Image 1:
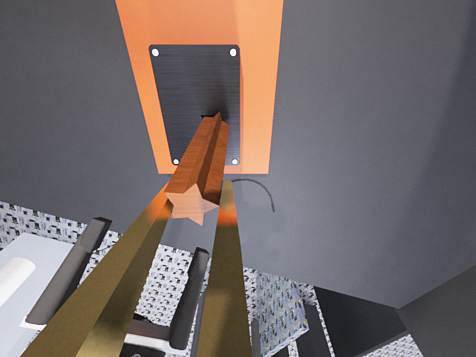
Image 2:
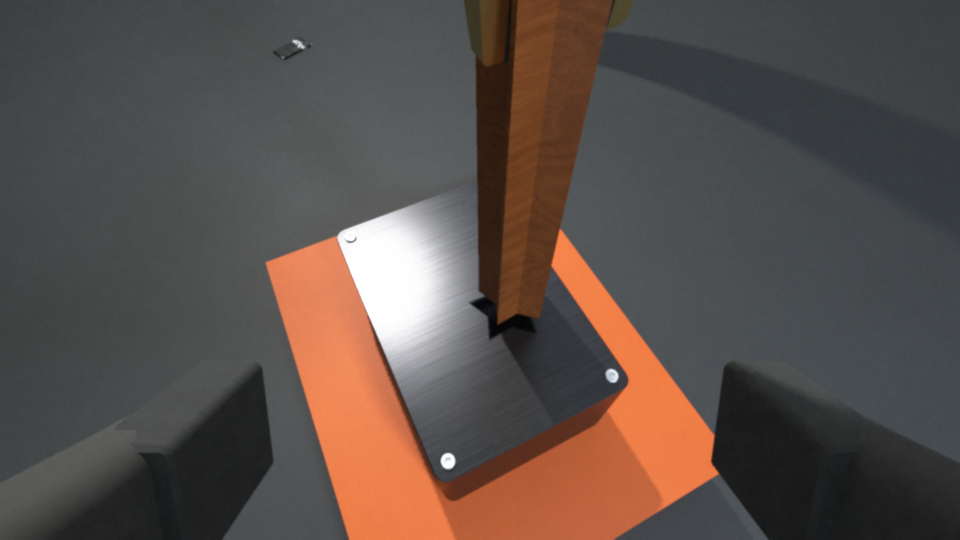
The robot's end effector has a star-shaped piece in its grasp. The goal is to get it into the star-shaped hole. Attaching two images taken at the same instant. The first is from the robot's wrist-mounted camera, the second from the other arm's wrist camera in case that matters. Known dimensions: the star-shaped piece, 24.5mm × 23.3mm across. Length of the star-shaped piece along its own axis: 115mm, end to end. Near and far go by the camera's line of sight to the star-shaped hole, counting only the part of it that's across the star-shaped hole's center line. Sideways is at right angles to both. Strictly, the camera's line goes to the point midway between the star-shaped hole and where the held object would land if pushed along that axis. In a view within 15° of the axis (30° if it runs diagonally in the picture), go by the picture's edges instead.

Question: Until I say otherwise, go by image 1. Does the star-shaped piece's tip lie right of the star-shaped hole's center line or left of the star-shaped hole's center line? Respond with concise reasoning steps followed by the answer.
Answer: Tip at [216, 125], star-shaped hole at [213, 124]
Gap along the axis ≈ 5.2 mm
Pushed straight in, it lands at [216, 123]
Its miss has a component of 2.4 px right
Scale that way ≈ 1.08 px/mm
Offset = 2.4 / 1.08 = 2.2 mm
=> right

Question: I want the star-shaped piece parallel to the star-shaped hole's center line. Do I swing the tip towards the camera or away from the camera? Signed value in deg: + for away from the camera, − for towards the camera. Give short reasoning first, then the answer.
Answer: If it were straight, the star-shaped piece would be seen about 19° from end-on
It's seen about 19° from end-on
Its rear end leans 19 - 19 = 0°
=> 0

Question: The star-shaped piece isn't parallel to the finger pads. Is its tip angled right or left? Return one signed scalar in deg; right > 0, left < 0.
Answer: 0

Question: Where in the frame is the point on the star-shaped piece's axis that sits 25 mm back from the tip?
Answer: [213, 134]

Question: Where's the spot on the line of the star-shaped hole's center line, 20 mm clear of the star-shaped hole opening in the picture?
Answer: [211, 131]

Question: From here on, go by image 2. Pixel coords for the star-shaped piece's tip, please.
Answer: [513, 296]

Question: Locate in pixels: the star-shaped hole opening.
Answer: [507, 307]

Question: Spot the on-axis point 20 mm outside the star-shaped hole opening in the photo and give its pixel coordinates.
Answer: [509, 280]

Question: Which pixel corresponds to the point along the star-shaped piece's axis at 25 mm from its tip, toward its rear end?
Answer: [517, 258]

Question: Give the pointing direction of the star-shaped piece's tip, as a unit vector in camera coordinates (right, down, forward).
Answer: [0.00, 0.54, 0.84]

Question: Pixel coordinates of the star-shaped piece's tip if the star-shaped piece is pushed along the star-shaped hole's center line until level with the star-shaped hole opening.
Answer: [512, 303]

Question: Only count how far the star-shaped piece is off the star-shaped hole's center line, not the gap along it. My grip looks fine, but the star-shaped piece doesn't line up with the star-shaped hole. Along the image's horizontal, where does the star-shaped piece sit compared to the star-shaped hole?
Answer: To the right of it.

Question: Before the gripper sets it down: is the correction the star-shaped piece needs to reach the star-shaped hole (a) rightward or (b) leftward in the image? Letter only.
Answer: b
